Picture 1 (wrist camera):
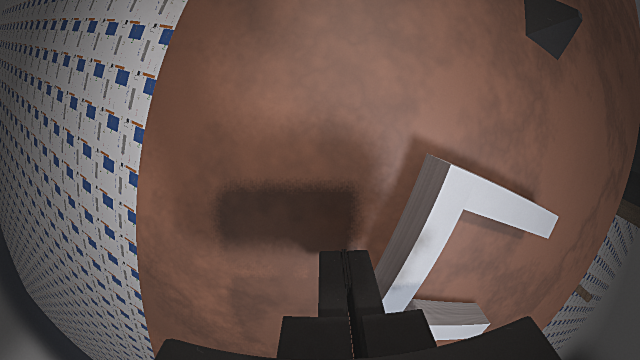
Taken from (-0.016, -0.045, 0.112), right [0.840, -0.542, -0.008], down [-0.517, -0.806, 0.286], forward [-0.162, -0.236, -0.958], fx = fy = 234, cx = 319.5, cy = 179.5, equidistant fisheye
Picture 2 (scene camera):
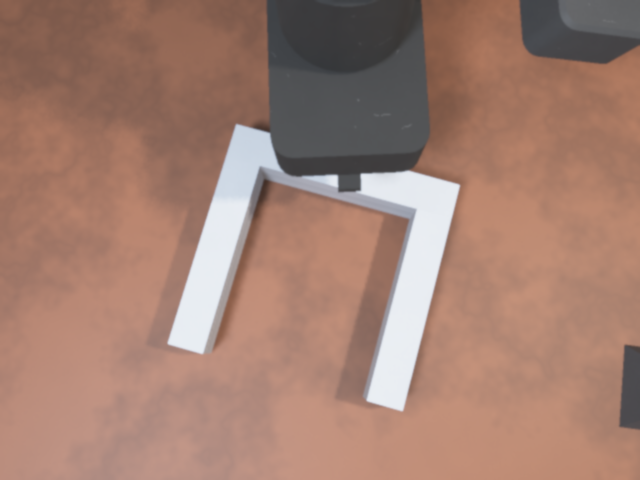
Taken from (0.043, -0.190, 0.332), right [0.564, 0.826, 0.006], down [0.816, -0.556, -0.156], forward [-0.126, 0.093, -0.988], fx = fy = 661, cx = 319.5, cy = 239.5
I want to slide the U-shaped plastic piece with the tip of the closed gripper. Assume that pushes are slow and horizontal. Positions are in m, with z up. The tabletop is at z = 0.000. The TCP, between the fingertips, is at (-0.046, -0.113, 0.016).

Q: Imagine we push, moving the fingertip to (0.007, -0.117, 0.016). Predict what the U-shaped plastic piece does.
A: It slides, and turns clockwise by about 15° (seen from above).

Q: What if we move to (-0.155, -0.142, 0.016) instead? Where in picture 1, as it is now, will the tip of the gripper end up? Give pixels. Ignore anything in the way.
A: (234, 343)
